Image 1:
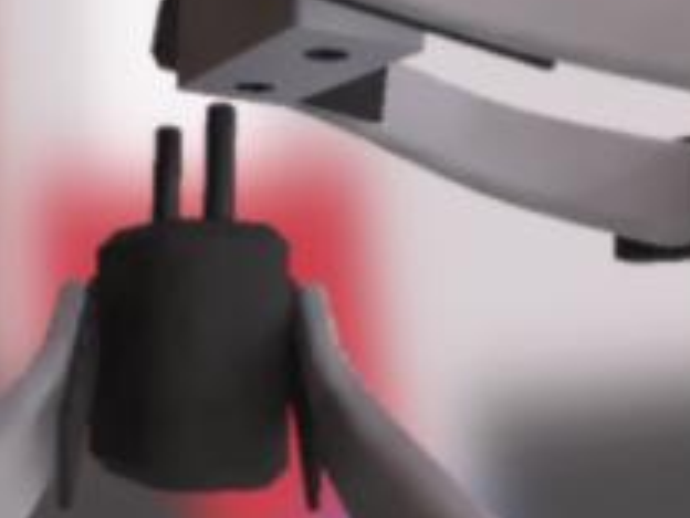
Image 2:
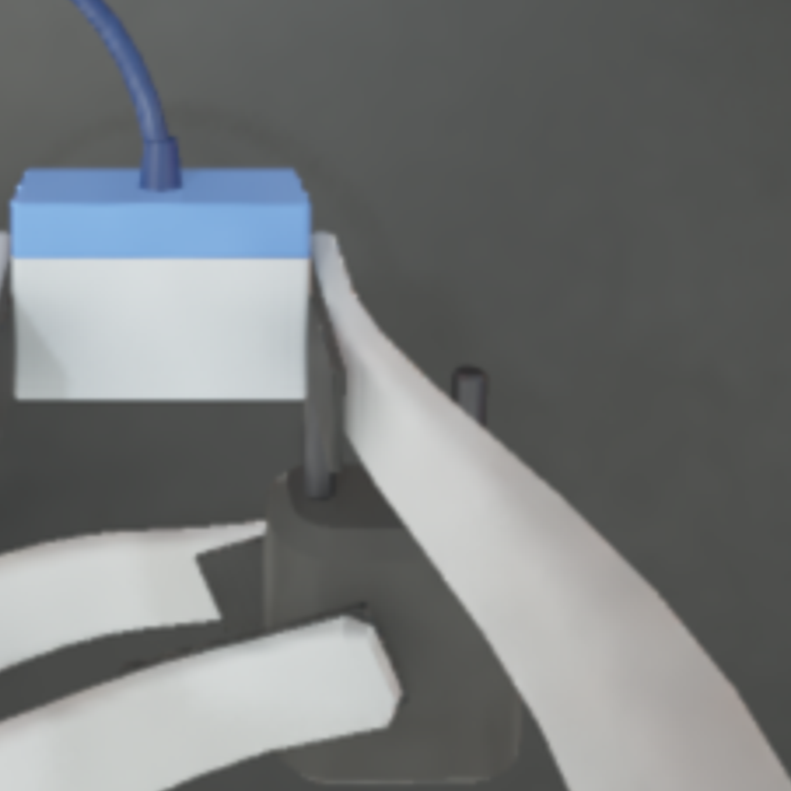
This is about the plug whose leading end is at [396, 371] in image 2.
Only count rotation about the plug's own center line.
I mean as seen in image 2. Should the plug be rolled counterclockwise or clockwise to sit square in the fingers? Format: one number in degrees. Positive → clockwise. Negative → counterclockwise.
24

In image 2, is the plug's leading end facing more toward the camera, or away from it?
Toward

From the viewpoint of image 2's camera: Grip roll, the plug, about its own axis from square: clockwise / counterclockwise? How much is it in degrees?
Counterclockwise, 24 degrees

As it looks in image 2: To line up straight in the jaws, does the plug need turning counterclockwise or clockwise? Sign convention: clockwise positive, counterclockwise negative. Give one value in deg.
24

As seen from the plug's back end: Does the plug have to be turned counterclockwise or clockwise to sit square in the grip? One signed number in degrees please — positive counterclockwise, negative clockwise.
24
